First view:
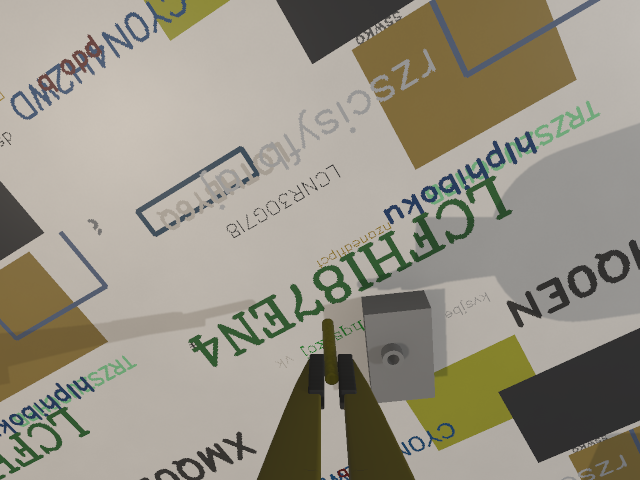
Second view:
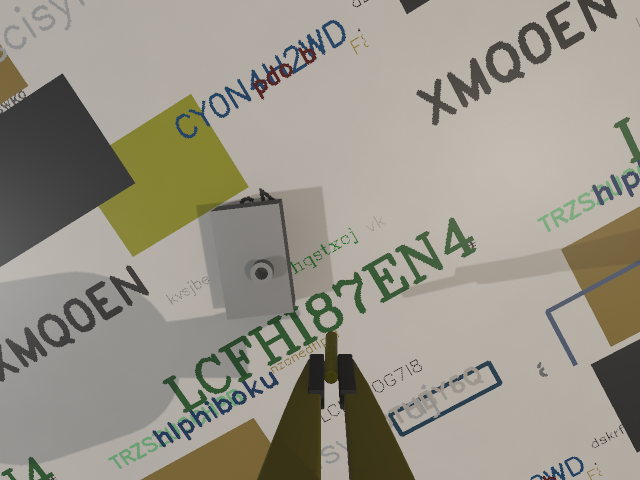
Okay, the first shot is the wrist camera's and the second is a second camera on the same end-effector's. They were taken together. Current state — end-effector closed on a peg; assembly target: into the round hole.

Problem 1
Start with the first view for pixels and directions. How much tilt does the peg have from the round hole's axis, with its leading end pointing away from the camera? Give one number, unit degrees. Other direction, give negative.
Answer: 0

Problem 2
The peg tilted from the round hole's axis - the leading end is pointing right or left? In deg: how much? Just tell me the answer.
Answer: left, 1°

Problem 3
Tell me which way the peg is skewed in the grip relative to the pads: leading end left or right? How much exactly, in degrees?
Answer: left, 1°

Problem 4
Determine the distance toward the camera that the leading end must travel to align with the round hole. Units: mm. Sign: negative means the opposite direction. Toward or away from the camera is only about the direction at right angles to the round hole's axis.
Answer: -29.7

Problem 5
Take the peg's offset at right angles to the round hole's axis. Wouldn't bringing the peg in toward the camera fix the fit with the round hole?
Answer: No

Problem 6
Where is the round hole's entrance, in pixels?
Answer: (393, 359)

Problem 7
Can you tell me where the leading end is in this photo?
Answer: (327, 322)

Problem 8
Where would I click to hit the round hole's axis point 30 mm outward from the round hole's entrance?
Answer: (403, 403)

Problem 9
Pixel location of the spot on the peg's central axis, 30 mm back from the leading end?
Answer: (330, 364)

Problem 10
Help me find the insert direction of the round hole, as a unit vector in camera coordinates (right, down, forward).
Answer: [0.00, -0.37, 0.93]

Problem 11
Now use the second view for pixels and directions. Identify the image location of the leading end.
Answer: (331, 336)

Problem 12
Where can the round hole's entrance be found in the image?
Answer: (261, 273)

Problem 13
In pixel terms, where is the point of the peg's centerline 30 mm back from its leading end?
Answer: (331, 366)

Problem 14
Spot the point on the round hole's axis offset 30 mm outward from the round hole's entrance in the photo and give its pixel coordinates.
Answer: (252, 294)

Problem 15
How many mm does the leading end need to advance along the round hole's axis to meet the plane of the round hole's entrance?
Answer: 9.3 mm

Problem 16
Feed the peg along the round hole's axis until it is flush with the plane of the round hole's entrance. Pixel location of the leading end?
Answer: (331, 328)

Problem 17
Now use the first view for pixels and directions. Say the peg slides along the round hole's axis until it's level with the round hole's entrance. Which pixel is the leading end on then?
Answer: (327, 311)
